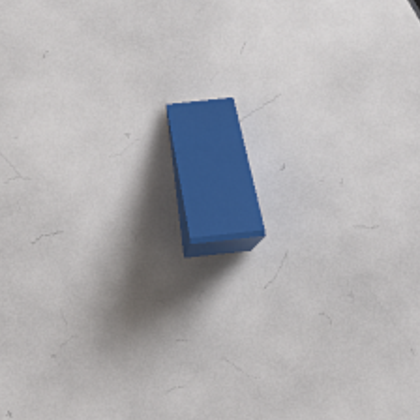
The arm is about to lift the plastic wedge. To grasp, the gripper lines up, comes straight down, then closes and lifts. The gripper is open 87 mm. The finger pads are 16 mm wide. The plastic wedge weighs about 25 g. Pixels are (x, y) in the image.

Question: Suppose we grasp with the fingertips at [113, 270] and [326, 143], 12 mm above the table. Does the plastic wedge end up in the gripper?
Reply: Yes.
